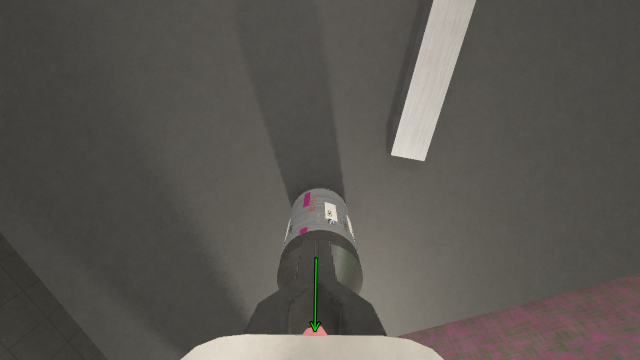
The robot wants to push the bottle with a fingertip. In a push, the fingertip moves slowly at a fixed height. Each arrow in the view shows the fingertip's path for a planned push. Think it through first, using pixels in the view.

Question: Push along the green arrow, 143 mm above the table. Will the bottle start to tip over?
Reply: Center of mass: (319, 242)
Path: (316, 258) to (314, 330)
The push is 143 mm up, and the edge of the base is 29 mm past the center of mass.
Tipping takes table friction over about 0.2, and most tables have more.
Answer: Yes.
